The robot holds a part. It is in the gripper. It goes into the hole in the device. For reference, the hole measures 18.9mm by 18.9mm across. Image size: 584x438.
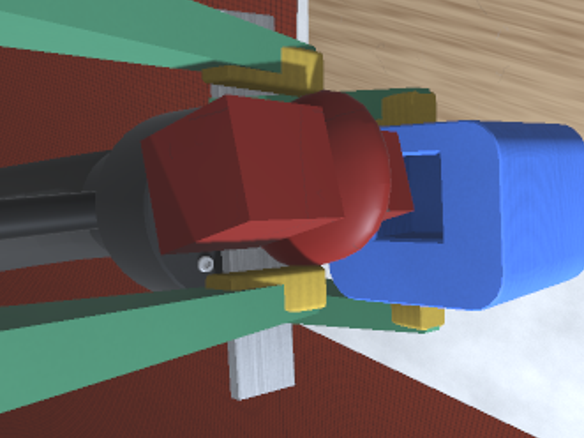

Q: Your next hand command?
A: Swing the part's tail end 3.4° down in the image, pivoting on its tip. Turn it 14.9° clockwise, as seen from its tail end. Move the part 3.9 mm down in the image and 3.0 mm closer to the camera. Then guide it straight in.
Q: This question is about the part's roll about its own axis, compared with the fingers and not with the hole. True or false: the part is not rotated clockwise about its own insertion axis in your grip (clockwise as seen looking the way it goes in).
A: True
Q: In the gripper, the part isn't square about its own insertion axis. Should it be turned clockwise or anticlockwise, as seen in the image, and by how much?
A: clockwise, 14.9°
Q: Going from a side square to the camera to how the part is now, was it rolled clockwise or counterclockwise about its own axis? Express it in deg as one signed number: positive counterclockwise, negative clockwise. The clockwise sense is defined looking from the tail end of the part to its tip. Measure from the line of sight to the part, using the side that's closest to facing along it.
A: 16.7
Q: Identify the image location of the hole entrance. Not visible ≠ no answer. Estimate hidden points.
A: [405, 197]
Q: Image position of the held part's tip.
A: [377, 182]
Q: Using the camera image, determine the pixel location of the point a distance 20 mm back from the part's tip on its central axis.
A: [313, 180]
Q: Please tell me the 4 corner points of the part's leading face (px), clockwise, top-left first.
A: [343, 157], [398, 134], [414, 208], [358, 227]
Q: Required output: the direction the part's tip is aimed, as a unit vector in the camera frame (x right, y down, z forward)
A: [0.58, -0.03, 0.82]
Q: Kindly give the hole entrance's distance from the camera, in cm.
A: 17.0 cm
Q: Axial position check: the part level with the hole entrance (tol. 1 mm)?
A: No
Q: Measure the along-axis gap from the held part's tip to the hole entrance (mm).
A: 5.7
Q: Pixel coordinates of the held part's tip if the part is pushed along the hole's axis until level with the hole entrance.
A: [393, 181]
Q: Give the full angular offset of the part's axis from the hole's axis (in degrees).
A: 3.4
